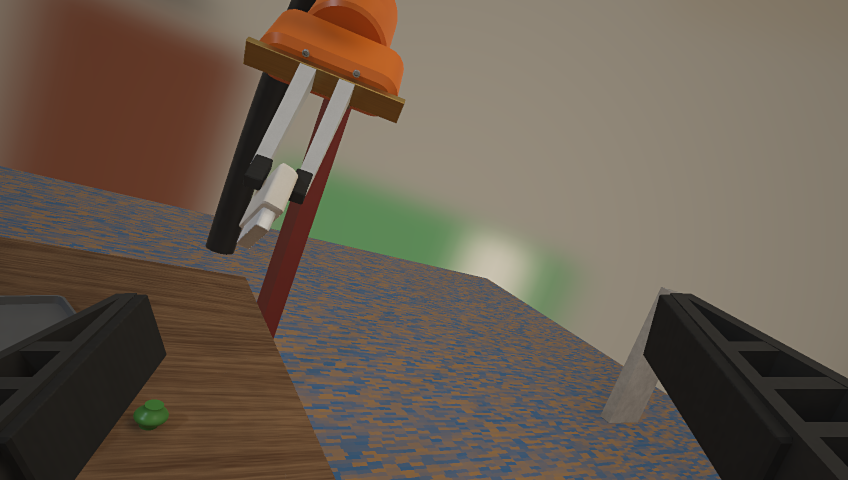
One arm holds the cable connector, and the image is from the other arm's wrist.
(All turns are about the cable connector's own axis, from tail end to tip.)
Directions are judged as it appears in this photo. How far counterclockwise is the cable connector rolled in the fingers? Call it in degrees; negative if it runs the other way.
-21
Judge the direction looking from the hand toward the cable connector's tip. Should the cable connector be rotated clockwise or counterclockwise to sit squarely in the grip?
Clockwise
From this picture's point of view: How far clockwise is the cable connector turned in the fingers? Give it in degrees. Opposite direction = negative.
+21
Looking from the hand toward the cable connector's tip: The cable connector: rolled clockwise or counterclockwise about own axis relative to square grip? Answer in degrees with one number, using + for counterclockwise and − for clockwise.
+21
